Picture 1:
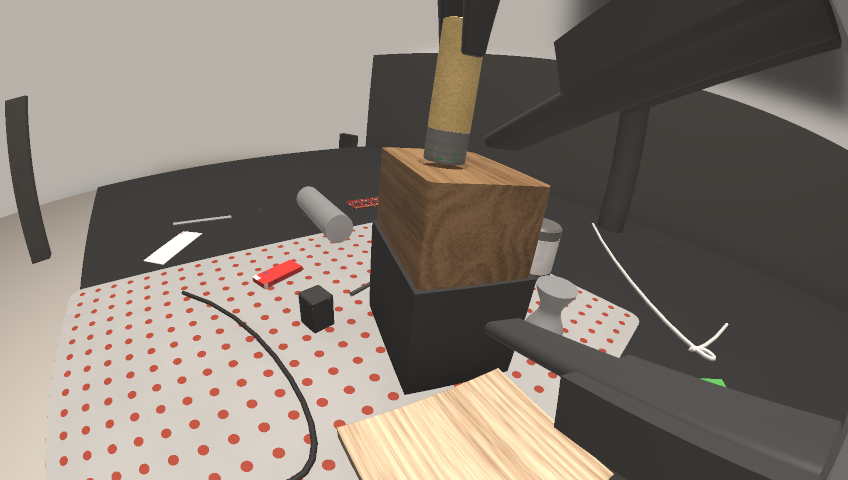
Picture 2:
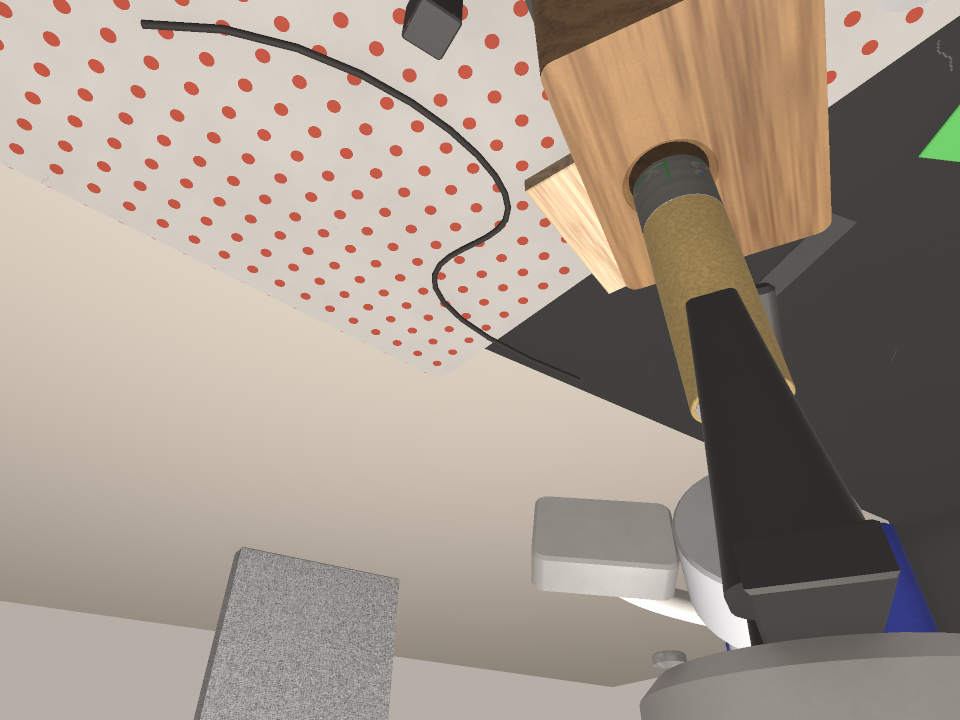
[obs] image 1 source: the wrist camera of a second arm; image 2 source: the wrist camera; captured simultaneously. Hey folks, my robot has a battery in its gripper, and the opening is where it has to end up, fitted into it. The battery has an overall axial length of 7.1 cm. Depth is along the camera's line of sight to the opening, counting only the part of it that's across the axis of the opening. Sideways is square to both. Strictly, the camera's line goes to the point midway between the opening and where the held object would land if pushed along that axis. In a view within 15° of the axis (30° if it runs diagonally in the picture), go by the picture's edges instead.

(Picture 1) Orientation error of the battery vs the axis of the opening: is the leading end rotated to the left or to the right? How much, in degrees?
Left, 2°
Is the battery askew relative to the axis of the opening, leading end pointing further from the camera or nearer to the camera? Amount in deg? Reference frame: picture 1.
Further, 2°
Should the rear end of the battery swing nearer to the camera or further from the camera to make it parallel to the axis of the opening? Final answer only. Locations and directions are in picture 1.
Further
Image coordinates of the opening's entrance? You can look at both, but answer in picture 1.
x=443, y=163
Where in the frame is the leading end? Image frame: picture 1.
x=444, y=160
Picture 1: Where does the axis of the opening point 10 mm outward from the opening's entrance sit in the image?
x=445, y=144
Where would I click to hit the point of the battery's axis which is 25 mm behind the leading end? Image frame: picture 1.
x=451, y=110
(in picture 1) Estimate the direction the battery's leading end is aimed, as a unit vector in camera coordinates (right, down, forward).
[-0.14, 0.90, 0.42]
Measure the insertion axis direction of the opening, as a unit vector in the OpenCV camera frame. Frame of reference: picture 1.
[-0.11, 0.92, 0.38]
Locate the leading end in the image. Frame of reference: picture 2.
x=671, y=186
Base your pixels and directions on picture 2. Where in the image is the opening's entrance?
x=669, y=180
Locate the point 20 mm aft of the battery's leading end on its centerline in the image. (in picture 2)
x=687, y=236
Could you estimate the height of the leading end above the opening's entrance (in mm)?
2 mm
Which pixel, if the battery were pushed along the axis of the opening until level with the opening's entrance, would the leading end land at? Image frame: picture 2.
x=669, y=181
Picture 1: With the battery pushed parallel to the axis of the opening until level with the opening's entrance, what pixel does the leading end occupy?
x=443, y=163
